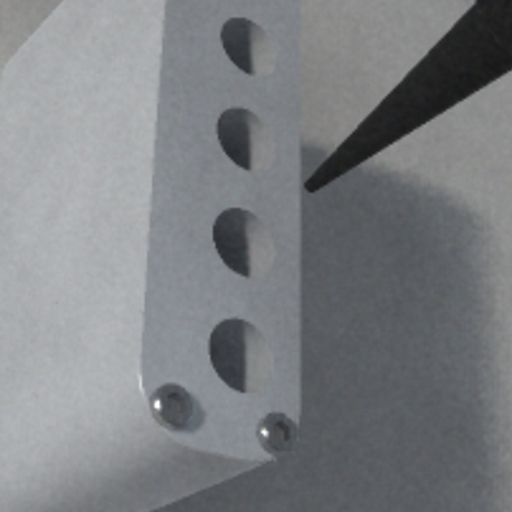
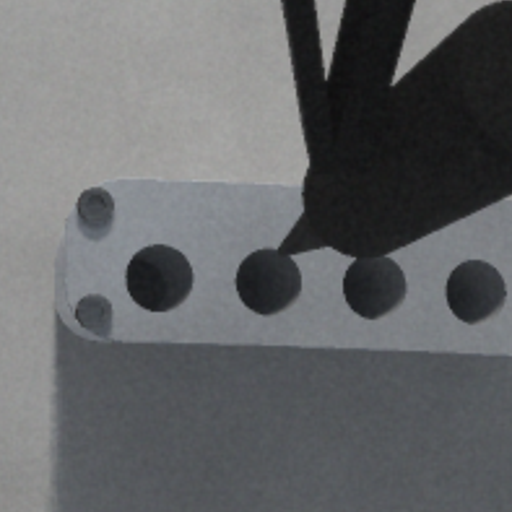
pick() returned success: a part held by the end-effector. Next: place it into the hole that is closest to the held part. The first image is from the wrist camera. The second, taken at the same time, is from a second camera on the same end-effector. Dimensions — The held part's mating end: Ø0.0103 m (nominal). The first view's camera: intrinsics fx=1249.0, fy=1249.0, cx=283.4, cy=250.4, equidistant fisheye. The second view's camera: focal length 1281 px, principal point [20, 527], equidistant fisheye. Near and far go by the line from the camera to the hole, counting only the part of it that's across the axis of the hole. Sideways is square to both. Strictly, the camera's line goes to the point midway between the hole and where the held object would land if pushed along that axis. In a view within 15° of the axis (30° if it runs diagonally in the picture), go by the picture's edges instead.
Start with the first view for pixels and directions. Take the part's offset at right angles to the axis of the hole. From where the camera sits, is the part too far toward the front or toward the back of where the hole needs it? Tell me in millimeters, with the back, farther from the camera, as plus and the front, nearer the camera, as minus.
-4.4 mm
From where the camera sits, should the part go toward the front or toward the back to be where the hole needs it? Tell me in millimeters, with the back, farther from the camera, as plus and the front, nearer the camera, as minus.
+4.4 mm
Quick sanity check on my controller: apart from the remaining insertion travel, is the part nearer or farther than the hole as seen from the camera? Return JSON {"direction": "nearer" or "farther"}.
{"direction": "nearer"}
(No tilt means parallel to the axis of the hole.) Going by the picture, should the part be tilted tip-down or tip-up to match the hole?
tip-up
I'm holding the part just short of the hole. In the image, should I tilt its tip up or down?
Up
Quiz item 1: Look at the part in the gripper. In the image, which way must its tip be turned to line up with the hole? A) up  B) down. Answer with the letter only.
A
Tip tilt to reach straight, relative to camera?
2.9° toward the camera.
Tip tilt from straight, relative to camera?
2.9° away from the camera.
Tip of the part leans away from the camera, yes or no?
Yes
